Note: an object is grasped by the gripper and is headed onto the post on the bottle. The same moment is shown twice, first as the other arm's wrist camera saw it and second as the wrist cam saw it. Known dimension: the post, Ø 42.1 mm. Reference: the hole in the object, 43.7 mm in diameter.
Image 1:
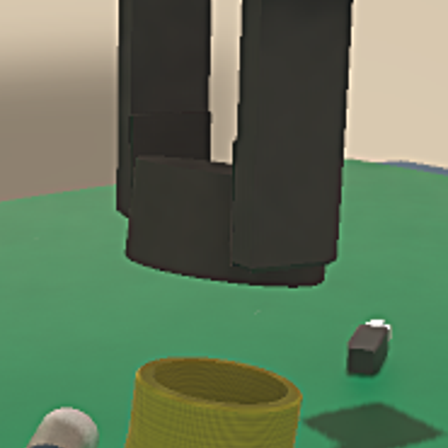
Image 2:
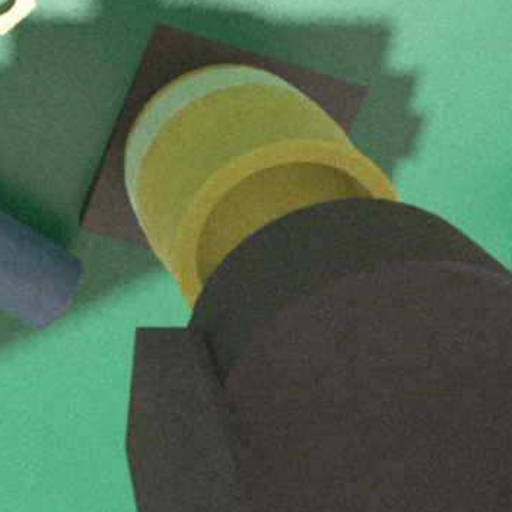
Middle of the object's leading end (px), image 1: [224, 266]
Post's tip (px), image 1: [219, 380]
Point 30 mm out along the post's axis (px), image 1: [236, 264]
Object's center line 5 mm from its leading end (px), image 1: [227, 246]
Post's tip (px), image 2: [290, 251]
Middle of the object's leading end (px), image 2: [341, 344]
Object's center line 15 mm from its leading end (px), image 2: [375, 394]
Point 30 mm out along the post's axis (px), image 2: [350, 329]
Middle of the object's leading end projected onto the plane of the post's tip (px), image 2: [285, 266]
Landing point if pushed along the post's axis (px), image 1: [208, 380]
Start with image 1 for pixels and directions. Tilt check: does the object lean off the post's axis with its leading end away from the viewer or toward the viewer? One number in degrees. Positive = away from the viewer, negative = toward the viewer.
-2.5
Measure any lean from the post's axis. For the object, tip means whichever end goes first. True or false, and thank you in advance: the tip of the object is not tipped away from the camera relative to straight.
True
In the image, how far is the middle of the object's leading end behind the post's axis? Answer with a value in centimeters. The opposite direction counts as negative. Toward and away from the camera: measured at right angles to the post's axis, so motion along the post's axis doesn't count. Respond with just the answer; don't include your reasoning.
-0.11
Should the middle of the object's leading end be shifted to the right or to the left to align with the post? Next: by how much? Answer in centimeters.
Right, 0.29 cm
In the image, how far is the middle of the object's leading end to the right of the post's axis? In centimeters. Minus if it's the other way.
-0.29
